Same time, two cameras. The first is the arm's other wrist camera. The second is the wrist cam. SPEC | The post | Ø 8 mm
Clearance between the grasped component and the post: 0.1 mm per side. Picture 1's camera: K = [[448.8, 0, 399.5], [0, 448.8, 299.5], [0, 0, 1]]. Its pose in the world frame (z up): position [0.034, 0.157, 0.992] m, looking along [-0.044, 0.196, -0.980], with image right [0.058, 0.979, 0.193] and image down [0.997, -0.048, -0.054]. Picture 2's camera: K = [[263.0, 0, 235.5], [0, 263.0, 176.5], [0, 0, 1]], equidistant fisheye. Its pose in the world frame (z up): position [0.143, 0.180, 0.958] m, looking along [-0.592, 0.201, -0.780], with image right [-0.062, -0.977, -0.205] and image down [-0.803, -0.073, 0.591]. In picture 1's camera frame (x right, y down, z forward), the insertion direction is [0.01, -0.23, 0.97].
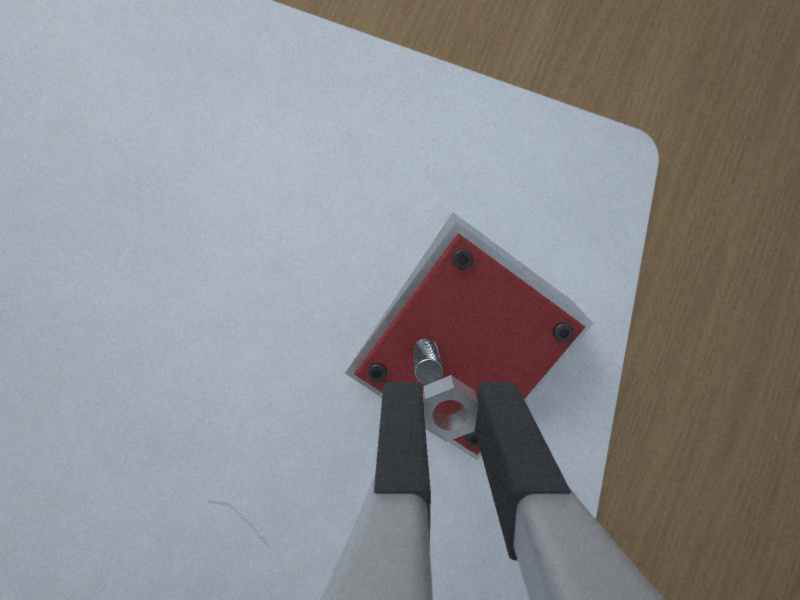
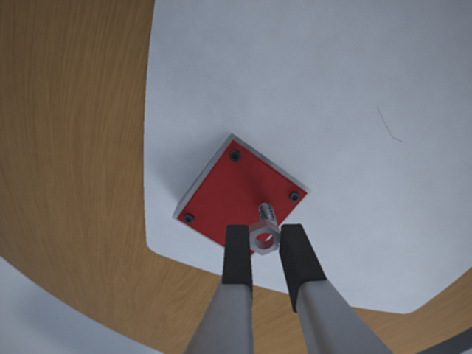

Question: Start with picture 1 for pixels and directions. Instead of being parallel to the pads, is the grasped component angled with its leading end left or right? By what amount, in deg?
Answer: 0 degrees

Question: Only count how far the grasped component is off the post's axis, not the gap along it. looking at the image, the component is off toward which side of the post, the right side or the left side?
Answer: the right side

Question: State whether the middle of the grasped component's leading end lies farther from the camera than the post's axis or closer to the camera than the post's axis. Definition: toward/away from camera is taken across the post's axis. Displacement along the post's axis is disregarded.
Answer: farther

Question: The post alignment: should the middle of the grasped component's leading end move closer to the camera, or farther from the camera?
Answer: closer
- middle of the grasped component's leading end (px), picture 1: [447, 400]
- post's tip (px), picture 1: [428, 372]
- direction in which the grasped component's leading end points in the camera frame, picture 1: [0.01, -0.29, 0.96]
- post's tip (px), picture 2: [269, 226]
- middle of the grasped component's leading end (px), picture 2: [263, 233]
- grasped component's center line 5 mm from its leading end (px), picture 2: [264, 239]
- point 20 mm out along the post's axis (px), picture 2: [274, 250]
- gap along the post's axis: 11.1 mm
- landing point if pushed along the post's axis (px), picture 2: [261, 220]
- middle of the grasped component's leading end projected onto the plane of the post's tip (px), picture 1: [443, 382]
